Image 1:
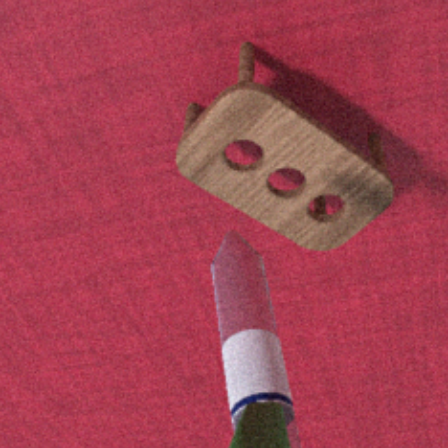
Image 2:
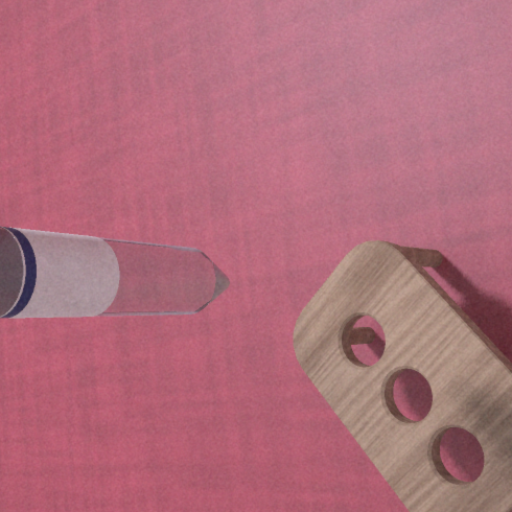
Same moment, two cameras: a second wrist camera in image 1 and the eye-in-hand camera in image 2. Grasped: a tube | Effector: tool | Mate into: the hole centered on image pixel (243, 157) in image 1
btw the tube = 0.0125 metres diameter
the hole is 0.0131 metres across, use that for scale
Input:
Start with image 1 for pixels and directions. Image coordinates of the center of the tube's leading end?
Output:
[232, 234]
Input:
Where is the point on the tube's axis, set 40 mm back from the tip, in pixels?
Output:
[253, 362]
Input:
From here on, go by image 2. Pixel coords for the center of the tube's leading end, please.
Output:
[223, 282]
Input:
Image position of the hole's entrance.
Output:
[361, 341]
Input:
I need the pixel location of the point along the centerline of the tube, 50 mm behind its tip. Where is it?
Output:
[17, 273]
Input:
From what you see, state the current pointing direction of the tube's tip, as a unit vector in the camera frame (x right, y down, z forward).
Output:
[0.51, 0.03, 0.86]
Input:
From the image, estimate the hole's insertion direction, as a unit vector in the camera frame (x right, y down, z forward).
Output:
[0.63, 0.02, 0.77]
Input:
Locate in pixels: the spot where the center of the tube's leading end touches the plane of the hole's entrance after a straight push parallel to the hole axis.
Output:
[361, 286]
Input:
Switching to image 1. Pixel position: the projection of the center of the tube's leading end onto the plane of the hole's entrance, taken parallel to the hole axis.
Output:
[238, 122]
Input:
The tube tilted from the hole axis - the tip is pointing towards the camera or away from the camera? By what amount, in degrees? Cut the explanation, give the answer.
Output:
away, 1.9°
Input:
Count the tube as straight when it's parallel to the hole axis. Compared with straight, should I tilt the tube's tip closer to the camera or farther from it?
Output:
Closer to the camera.
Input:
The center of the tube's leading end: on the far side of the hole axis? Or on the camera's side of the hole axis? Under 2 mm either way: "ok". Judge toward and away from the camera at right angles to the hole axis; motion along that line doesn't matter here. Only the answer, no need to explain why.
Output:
camera's side
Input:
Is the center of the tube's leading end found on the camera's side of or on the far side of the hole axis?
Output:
camera's side
